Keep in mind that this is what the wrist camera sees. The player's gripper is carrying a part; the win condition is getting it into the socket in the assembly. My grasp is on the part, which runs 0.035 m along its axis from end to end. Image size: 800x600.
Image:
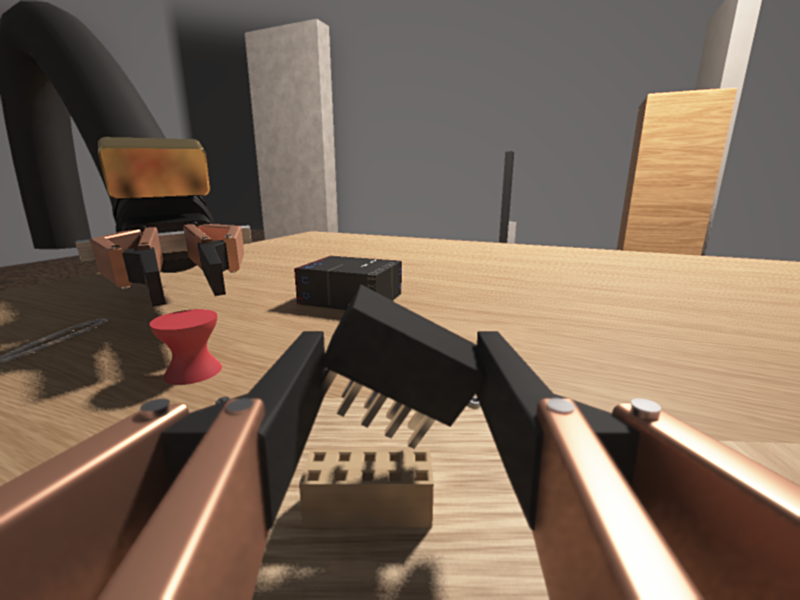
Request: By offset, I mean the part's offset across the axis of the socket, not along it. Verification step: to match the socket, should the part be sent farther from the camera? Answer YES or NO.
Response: NO
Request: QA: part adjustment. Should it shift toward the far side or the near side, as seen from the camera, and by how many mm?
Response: Near side, 6.0 mm
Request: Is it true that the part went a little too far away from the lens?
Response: Yes
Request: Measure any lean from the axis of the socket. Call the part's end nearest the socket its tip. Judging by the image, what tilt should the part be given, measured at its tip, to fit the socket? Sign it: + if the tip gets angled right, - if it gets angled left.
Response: 28°
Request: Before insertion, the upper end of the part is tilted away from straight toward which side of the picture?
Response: Right
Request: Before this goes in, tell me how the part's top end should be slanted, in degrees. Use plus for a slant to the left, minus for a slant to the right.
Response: +28°
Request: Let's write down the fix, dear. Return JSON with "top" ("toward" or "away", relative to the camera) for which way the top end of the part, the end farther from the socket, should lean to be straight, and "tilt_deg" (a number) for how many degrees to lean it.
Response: {"top": "away", "tilt_deg": 9}
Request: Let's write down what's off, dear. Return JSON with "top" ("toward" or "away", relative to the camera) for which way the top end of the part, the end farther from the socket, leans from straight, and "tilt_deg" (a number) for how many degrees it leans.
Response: {"top": "toward", "tilt_deg": 9}
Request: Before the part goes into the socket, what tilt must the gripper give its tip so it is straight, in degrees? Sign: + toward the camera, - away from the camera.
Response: +9°
